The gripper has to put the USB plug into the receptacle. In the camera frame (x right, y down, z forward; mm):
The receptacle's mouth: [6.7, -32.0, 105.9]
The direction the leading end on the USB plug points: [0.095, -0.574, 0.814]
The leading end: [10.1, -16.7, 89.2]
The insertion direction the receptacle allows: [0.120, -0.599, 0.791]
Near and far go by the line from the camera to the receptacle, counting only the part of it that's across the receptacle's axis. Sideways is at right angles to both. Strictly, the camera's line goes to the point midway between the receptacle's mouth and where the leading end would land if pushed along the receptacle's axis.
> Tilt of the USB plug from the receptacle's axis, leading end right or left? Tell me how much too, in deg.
Left, 1.3 degrees
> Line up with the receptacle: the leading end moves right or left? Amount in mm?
Left, 6.2 mm
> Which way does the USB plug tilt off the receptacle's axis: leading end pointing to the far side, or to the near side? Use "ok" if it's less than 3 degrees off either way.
ok
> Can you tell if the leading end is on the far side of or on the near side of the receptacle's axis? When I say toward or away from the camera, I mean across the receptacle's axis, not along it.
Far side
